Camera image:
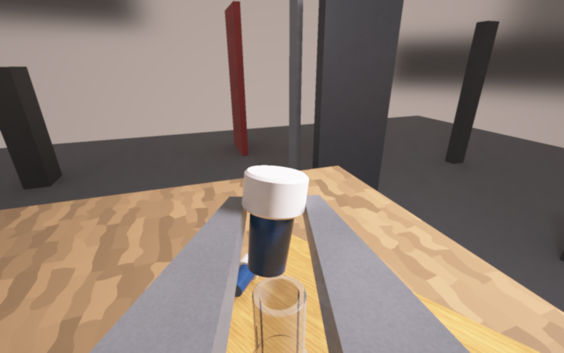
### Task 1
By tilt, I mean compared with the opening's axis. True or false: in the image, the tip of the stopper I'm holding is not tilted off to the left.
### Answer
False
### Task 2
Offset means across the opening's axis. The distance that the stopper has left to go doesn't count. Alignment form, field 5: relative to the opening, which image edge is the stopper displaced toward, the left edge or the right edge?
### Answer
Left edge
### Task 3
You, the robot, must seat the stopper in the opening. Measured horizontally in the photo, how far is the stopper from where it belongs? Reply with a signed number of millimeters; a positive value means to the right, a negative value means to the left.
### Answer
-4.7 mm
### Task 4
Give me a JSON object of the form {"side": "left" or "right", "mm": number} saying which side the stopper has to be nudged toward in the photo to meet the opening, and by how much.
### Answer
{"side": "right", "mm": 4.7}
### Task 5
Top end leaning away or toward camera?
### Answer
away
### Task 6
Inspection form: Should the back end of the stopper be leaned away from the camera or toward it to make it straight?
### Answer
The back end should be leaned 9° toward the camera.
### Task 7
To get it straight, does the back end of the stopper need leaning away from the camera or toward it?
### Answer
Toward the camera
